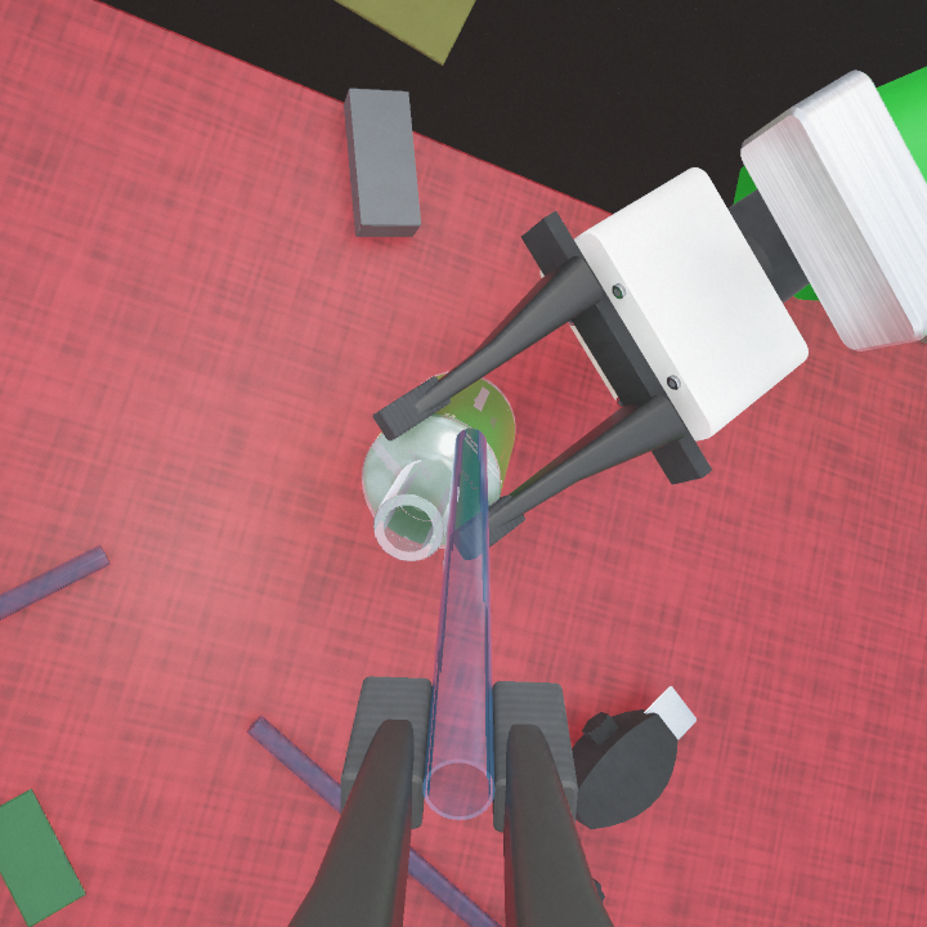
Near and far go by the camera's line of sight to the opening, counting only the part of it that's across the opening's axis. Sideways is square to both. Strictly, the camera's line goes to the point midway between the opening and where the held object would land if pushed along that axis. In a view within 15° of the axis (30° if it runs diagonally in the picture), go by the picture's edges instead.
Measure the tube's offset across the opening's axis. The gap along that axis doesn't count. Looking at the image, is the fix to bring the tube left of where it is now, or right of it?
The fix is to bring it left.

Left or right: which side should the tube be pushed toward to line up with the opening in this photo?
left

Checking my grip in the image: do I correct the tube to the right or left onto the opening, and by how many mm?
Left, 5.4 mm

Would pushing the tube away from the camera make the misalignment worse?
No

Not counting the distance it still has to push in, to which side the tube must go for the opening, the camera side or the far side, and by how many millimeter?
To the far side, 29.6 mm.

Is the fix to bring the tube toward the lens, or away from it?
Away from the lens, 29.6 mm.

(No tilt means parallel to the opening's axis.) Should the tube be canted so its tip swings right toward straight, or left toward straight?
Right

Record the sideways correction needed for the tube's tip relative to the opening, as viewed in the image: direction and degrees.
Right, 6°
